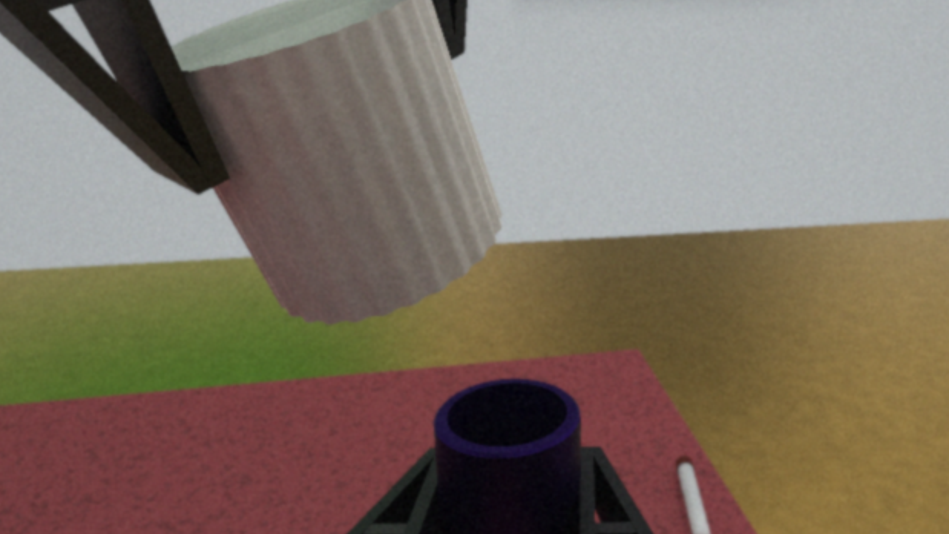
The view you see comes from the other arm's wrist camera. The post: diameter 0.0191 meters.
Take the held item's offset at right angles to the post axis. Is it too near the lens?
Yes
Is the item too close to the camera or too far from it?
Too close
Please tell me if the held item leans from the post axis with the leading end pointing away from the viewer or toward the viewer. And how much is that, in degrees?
Away, 14°
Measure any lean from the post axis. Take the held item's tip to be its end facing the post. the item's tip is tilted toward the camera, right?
no
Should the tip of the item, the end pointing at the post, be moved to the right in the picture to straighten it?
No
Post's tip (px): (507, 412)
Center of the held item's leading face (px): (391, 246)
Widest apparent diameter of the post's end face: 147 px
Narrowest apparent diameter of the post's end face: 77 px
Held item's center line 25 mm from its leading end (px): (299, 38)
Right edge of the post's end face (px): (578, 404)
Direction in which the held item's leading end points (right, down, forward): [0.22, 0.84, 0.50]
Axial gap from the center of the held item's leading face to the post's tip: 23.9 mm
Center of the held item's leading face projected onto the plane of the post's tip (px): (405, 430)
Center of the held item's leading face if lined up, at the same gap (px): (501, 236)
